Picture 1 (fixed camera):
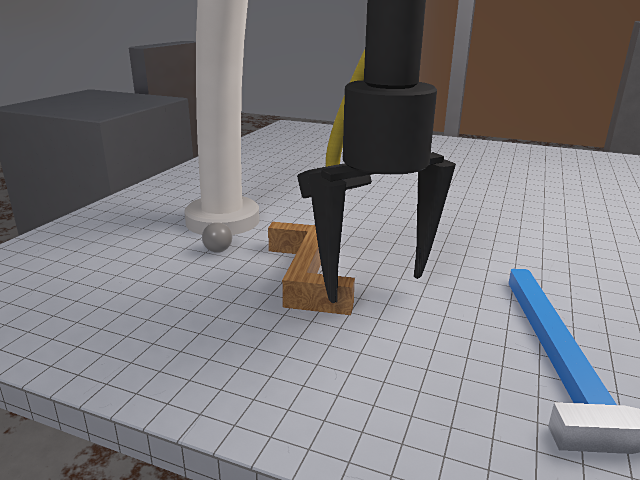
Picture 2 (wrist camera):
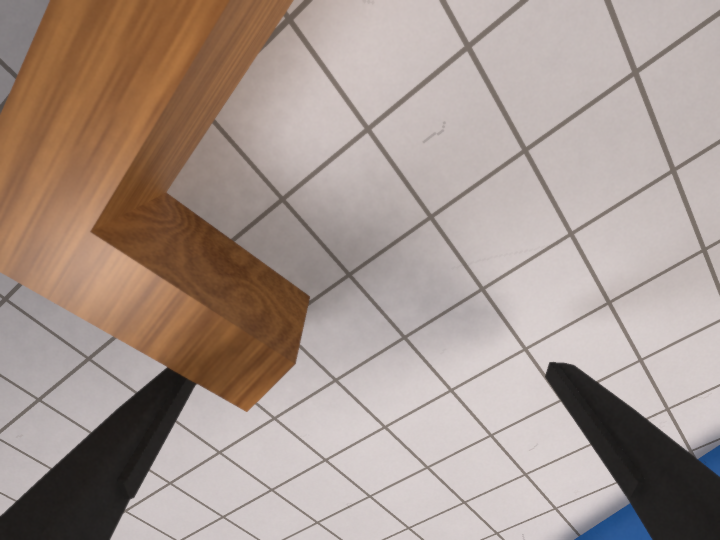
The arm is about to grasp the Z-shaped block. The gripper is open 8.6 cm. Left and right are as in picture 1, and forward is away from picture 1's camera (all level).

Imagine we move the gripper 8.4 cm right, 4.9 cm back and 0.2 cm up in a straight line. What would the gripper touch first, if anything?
Nothing
